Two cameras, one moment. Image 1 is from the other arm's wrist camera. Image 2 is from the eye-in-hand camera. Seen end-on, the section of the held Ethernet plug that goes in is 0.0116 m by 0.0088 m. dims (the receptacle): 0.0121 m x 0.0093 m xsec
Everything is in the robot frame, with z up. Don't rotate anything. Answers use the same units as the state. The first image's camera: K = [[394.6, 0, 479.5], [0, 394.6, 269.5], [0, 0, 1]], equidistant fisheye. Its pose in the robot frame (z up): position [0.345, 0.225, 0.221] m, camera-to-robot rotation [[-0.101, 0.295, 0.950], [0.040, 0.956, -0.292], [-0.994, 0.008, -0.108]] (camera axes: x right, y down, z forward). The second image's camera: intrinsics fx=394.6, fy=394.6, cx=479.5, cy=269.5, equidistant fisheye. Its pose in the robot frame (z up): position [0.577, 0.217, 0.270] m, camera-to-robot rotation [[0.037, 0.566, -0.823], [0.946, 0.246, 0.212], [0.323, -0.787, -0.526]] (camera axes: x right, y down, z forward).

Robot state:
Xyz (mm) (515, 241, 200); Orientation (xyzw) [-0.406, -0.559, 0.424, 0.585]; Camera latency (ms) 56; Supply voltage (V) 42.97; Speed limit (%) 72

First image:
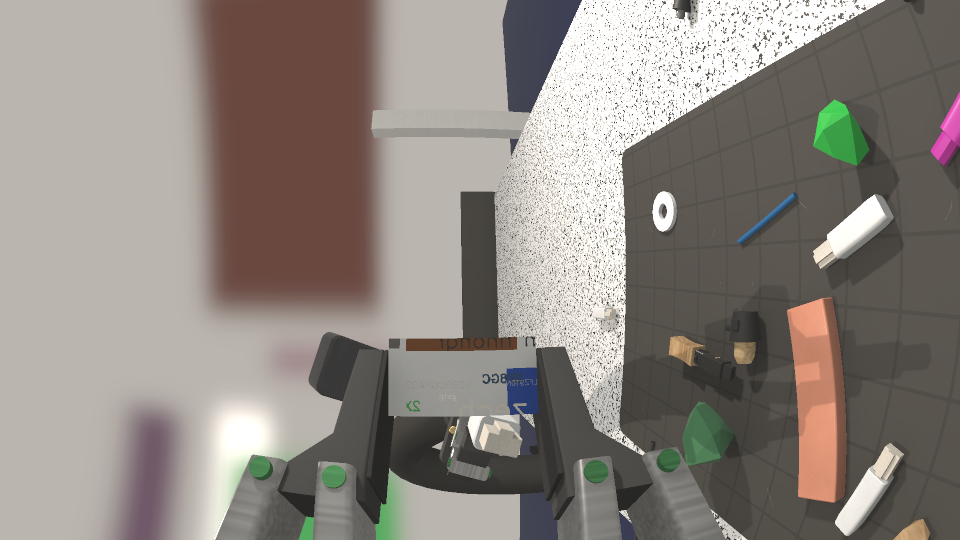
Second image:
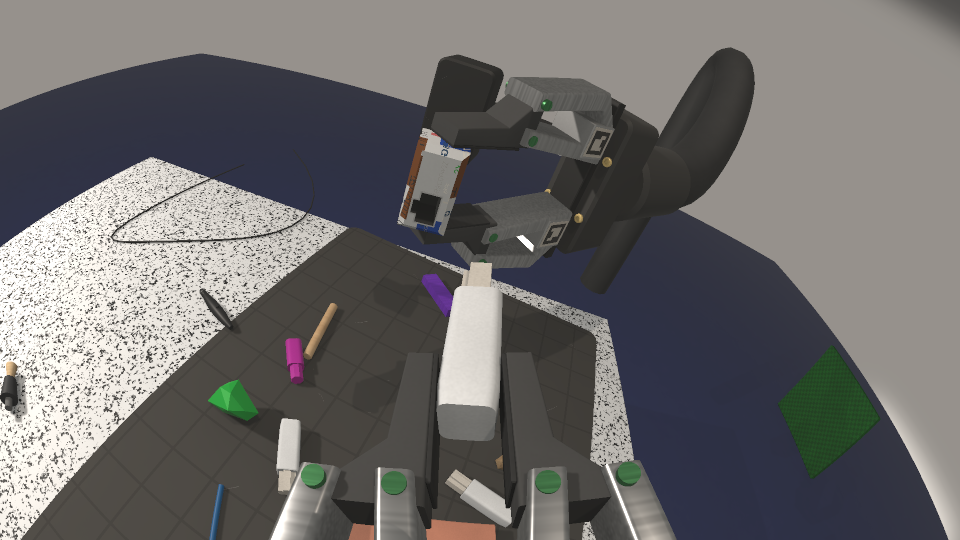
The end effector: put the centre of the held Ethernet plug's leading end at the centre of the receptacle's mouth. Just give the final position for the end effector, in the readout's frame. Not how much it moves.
(492, 219, 207)
